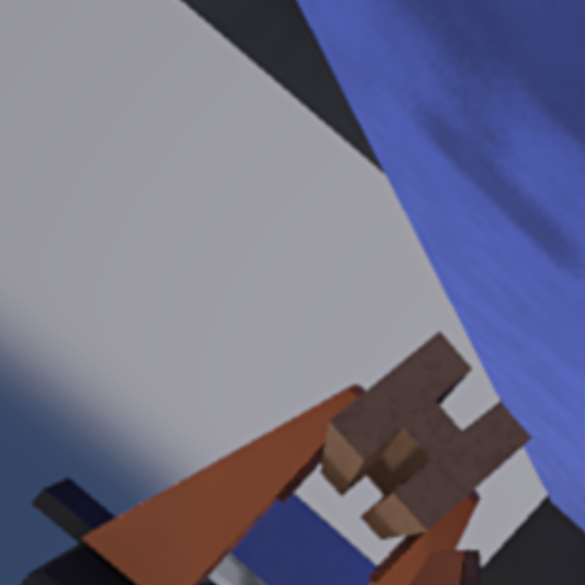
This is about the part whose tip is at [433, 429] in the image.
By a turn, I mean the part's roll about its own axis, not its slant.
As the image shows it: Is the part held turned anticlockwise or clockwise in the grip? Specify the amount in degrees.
Clockwise, 6 deg

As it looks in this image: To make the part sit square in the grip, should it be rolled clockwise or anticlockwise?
Anticlockwise

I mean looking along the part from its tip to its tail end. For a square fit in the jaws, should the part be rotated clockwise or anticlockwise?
Anticlockwise
